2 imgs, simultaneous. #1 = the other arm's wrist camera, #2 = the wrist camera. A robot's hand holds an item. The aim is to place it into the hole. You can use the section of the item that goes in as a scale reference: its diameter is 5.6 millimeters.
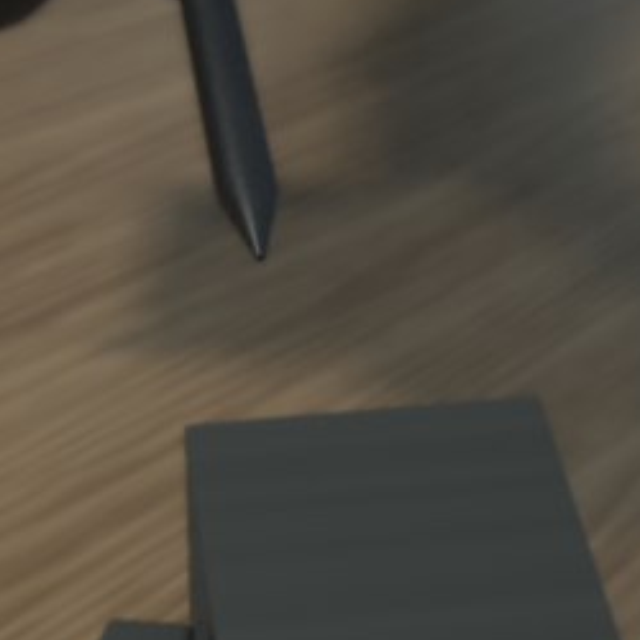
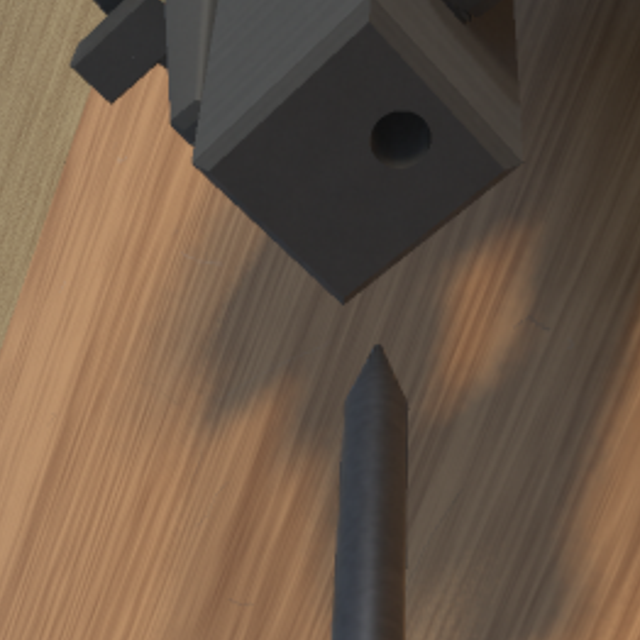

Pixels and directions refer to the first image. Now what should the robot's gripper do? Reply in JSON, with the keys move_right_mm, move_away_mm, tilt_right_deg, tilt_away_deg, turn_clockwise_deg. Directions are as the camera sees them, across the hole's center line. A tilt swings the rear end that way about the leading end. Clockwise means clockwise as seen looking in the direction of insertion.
{"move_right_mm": -2.7, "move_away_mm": -1.3, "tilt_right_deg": 0, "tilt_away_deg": 0, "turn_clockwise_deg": 0}
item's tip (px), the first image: [260, 258]
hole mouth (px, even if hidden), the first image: [277, 518]
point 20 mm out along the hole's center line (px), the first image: [241, 330]
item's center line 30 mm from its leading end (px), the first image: [217, 49]
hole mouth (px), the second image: [400, 139]
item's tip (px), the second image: [377, 348]
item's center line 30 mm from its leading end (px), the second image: [369, 590]
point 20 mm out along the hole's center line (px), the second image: [397, 260]
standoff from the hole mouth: 29.3 mm
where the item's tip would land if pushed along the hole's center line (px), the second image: [384, 164]
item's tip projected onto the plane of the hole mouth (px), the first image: [315, 522]

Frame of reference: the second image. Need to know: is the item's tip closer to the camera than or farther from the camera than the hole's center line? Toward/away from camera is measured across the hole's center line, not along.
farther
